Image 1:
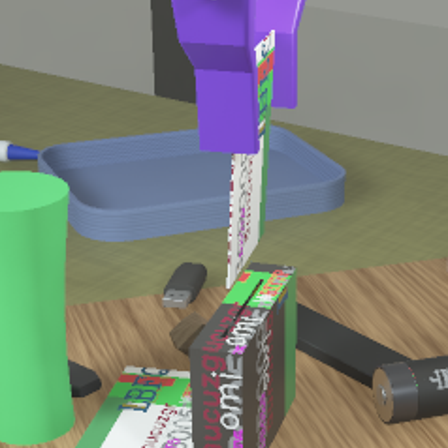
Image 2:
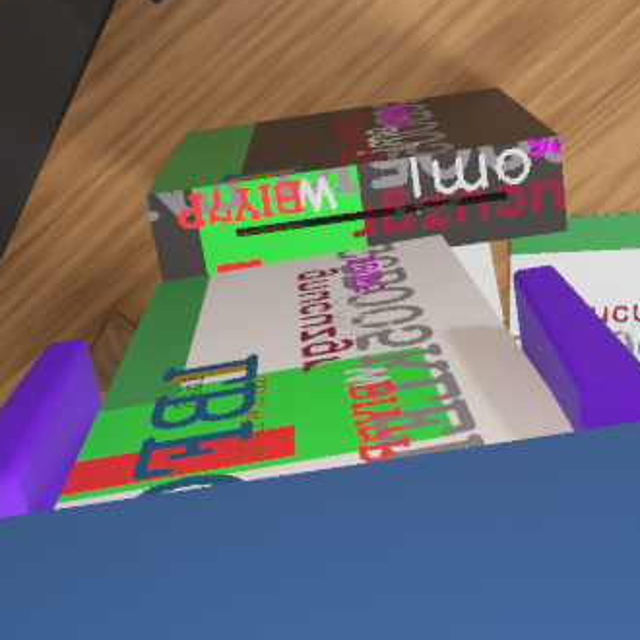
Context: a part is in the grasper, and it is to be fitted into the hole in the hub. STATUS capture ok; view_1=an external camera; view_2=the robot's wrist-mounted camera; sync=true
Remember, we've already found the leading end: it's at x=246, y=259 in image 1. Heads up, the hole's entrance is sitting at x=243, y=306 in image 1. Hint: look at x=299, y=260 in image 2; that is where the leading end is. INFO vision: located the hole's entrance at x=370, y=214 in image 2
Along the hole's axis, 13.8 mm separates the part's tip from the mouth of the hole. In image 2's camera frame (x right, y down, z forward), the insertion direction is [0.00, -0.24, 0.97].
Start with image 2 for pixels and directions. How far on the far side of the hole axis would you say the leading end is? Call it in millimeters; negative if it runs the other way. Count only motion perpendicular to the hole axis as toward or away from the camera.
3.9
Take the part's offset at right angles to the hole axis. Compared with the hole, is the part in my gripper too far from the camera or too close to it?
It's too far from the camera.
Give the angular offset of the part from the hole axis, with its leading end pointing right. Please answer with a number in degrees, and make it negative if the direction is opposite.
-2.1
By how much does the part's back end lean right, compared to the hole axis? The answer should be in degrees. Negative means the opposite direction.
2.1
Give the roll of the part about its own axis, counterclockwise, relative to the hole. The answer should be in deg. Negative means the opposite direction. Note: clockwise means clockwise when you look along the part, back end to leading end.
1.2
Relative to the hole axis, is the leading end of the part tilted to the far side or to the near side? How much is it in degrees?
3.8 degrees to the far side
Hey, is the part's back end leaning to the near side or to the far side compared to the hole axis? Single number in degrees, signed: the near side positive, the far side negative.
3.8
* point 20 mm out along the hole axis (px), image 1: x=243, y=260
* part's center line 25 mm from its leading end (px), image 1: x=249, y=202
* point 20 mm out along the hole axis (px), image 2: x=377, y=245
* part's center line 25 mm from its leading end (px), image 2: x=302, y=301
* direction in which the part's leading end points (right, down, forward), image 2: [-0.03, -0.17, 0.98]
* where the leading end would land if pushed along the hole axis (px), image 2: x=300, y=238
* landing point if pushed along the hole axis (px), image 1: x=246, y=291
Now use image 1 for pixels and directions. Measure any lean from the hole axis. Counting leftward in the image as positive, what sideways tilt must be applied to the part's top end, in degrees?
2.9°
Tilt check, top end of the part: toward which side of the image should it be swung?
Left
